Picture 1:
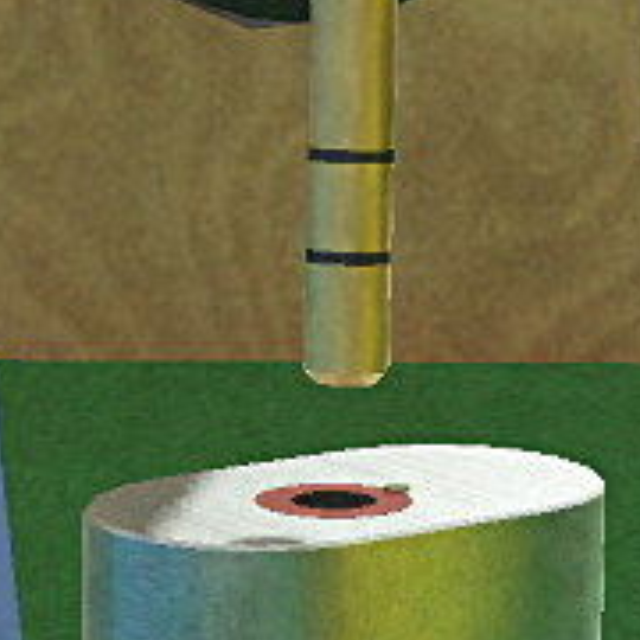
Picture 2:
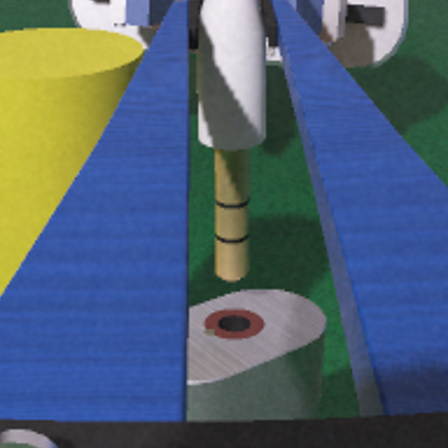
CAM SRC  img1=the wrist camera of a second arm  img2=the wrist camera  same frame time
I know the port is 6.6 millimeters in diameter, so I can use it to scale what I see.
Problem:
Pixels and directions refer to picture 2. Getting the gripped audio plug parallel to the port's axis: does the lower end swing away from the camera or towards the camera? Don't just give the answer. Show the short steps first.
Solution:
Lower end at (231, 275)
50 mm back along its center line: (231, 32)
If it were straight, that would be at (234, 26)
The difference has a component of 5.0 px towards the camera
At about 1.34 px/mm, that's 5.0 / 1.34 = 3.7 mm
Its back end leans asin(3.7 / 50) = 4° that way, so its lower end points away from the camera
Answer: towards

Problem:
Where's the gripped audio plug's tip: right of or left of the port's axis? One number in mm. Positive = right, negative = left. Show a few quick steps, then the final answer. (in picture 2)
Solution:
Lower end at (231, 275), port at (234, 323)
Gap along the axis ≈ 9.6 mm
Pushed straight in, it lands at (230, 317)
Its miss has a component of 3.8 px left
Scale that way ≈ 5.02 px/mm
Offset = 3.8 / 5.02 = 0.8 mm
Answer: -0.8

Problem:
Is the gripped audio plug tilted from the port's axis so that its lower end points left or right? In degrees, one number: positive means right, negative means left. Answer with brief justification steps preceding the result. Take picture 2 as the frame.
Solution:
Lower end at (231, 275)
50 mm back along its center line: (231, 32)
If it were straight, that would be at (234, 26)
The difference has a component of 3.2 px left
At about 5.6 px/mm, that's 3.2 / 5.6 = 0.6 mm
Its back end leans asin(0.6 / 50) = 1° that way, so its lower end points right
Answer: 1

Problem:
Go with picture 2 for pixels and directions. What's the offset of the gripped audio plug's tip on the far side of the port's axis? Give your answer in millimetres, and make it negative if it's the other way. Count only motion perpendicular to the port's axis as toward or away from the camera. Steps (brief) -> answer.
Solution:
Picture 2: lower end at (231, 275), port at (234, 323)
Picture 1: lower end at (345, 382), port at (333, 500)
Let g be the gap along the axis, d the offset away from picture 2's camera, and s the offset to the right in picture 2
s ≈ -0.8 mm
In picture 2 it looks 9.6 mm out along the axis: 0.86 g + 0.51 d = 9.6
In picture 1 it looks 8.8 mm out along the axis: 0.98 g - 0.22 d = 8.8
Solving: g = 9.6 mm, d = 2.7 mm
Answer: 2.7
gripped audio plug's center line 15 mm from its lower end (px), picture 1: (350, 181)
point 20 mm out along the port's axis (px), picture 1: (337, 239)
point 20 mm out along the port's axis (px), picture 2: (236, 233)
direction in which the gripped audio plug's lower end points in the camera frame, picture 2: [0.06, 0.94, 0.33]
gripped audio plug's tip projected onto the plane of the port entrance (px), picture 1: (343, 508)
